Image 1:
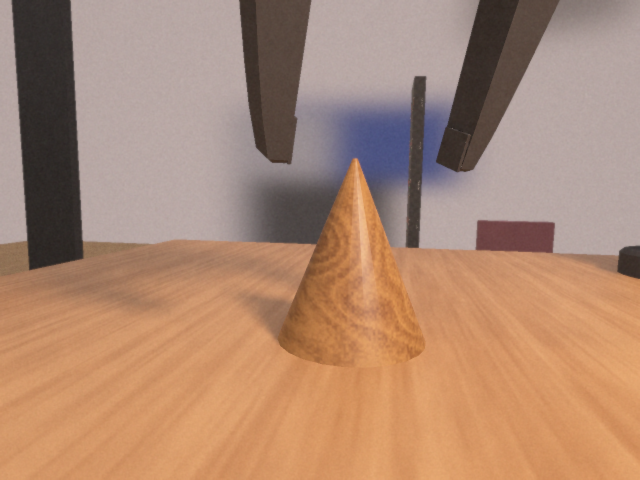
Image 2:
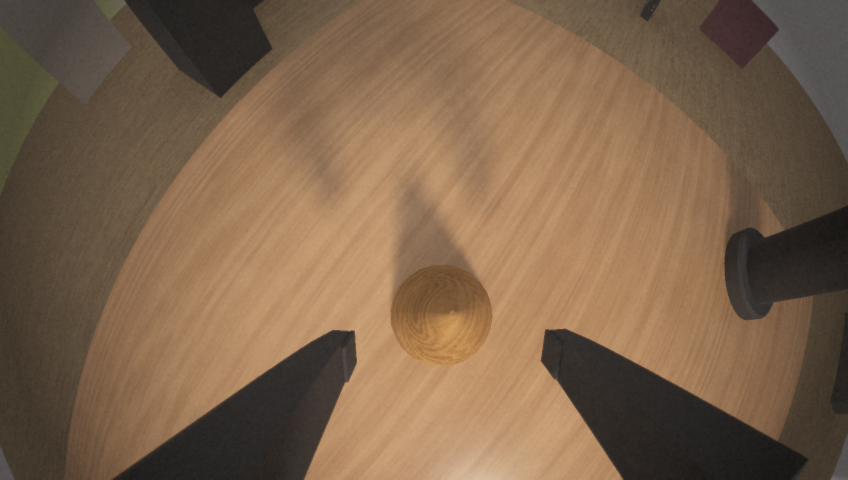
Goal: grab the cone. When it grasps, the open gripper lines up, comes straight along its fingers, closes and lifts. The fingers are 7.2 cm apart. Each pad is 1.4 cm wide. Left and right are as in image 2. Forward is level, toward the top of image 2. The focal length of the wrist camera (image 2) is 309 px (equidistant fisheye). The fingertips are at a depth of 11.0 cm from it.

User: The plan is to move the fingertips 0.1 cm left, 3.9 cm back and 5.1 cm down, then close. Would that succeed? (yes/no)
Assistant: no

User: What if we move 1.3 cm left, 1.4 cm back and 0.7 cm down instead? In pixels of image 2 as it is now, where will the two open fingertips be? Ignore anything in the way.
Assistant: (329, 377) and (507, 380)
